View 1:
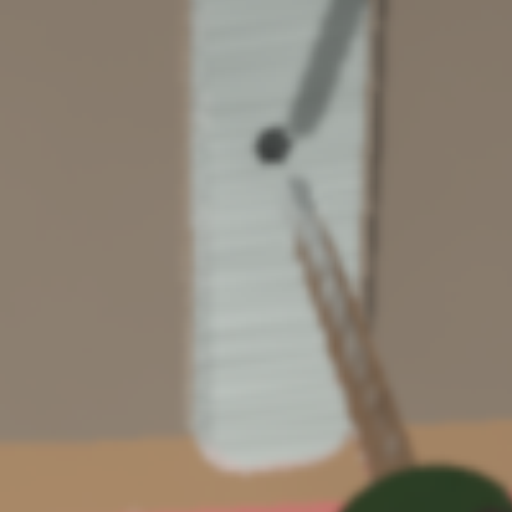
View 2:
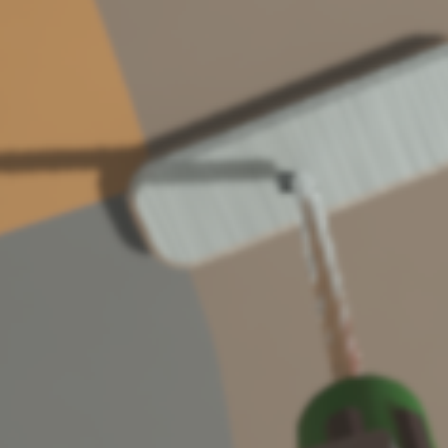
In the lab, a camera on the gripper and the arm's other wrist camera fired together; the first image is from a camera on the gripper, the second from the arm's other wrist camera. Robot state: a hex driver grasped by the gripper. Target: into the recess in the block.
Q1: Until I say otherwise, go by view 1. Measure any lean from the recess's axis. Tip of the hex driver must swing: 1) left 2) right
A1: 1

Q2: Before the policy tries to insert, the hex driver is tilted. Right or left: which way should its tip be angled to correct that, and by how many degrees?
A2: Left, 7.2 degrees

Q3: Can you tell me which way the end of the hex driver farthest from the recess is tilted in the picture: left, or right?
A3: Left

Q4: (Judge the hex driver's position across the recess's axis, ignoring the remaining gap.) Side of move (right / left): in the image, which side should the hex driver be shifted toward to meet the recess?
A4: Left

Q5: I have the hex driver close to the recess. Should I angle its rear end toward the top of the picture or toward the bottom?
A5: Top

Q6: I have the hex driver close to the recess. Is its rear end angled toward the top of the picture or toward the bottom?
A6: Bottom

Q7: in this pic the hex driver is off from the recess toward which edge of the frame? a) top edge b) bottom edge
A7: b

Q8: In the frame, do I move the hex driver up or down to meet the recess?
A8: up

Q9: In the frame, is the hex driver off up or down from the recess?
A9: down
